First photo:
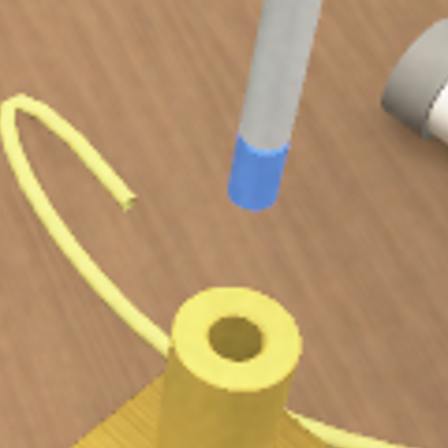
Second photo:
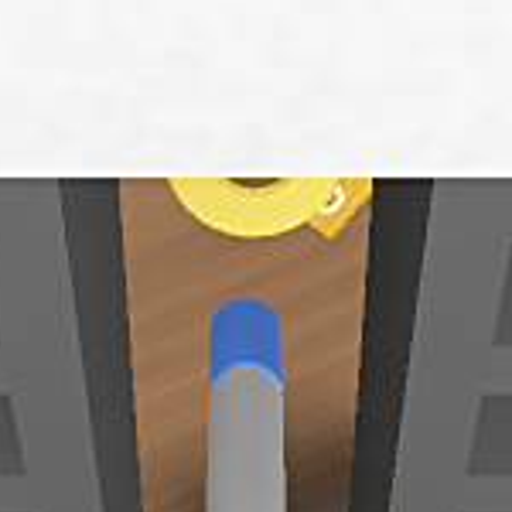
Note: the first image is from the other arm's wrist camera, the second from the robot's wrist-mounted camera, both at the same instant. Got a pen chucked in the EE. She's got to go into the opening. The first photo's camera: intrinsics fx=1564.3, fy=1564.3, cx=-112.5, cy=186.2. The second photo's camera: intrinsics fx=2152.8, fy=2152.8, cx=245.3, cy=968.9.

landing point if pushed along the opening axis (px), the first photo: (224, 323)
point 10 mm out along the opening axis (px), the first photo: (244, 300)
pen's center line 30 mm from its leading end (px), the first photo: (282, 50)
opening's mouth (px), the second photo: (255, 153)
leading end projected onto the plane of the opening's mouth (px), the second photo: (235, 171)
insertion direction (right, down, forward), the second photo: [-0.04, -0.74, 0.67]
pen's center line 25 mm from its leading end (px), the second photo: (245, 462)
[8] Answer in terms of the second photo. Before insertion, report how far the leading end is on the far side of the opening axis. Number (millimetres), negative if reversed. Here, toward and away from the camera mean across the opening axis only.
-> 2.0
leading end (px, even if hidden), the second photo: (245, 325)
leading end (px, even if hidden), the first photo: (251, 196)
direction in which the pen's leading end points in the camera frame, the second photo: [0.00, -0.74, 0.67]
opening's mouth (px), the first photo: (236, 336)
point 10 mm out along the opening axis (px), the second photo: (258, 197)
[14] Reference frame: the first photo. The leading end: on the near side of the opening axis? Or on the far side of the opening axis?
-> far side
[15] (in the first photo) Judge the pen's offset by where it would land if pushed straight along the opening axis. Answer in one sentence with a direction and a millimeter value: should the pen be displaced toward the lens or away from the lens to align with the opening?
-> It should be displaced 2.1 mm toward the lens.
